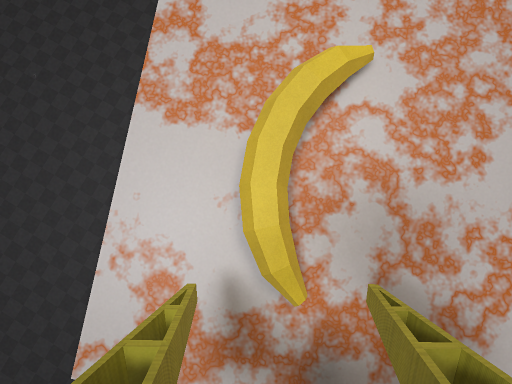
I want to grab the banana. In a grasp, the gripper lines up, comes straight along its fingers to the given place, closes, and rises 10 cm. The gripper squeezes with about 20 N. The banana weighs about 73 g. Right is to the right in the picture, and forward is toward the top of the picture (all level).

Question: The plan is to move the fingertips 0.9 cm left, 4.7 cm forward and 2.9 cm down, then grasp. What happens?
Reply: It's held firmly, and lifts cleanly.
